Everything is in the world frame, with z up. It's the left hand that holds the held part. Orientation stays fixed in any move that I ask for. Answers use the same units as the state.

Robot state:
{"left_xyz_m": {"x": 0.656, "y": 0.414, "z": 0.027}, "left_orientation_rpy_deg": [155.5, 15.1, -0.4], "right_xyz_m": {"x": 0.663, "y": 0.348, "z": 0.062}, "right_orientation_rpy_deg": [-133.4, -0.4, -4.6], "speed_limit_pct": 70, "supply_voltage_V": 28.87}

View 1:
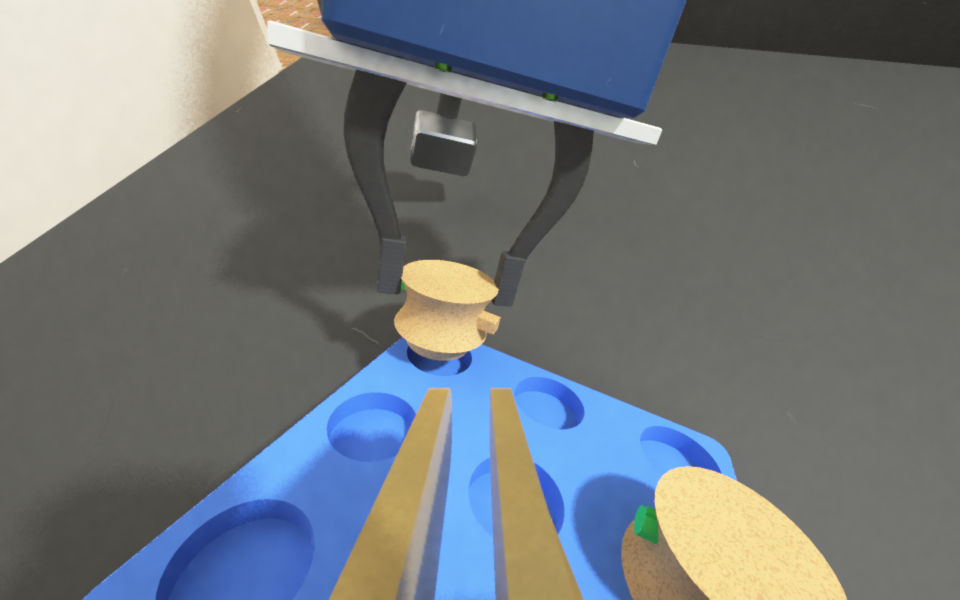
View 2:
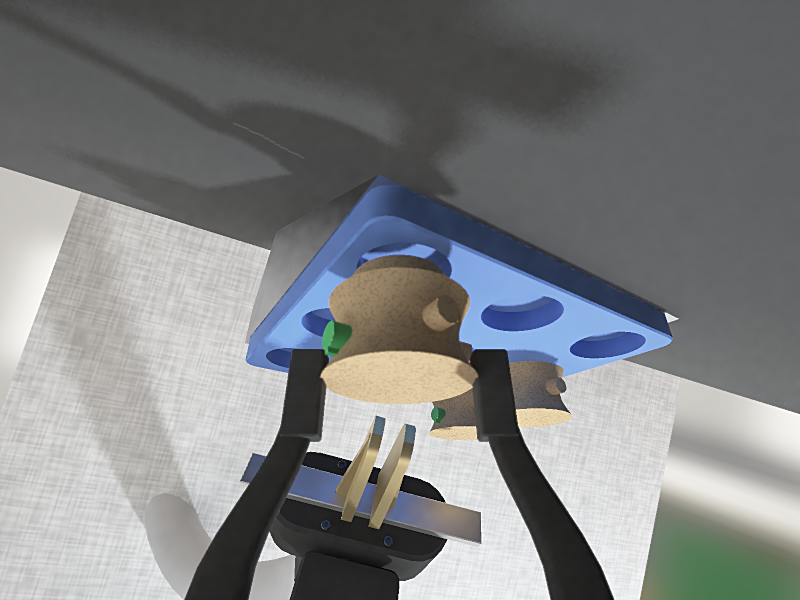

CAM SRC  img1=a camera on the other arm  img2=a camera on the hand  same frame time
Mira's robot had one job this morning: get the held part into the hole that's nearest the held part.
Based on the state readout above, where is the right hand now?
{"x": 0.663, "y": 0.348, "z": 0.062}

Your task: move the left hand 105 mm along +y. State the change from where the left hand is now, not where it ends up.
{"x": 0.000, "y": 0.105, "z": 0.000}
